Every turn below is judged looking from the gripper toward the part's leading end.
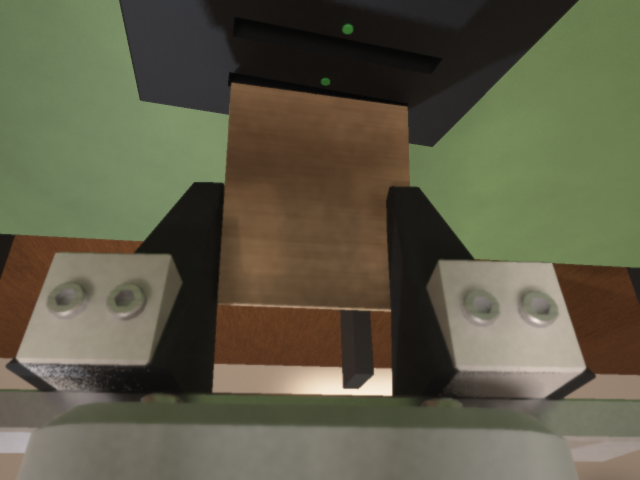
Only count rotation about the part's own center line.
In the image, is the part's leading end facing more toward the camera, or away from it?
Away
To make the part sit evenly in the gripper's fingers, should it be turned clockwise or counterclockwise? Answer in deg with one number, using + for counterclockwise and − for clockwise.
11.9
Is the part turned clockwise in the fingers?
Yes
